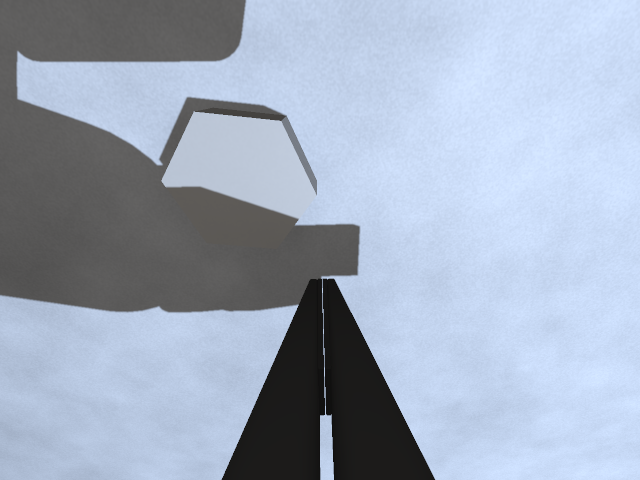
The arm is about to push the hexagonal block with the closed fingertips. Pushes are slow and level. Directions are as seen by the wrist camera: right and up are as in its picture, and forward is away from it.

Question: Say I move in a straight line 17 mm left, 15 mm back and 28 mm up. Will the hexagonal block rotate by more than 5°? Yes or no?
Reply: No
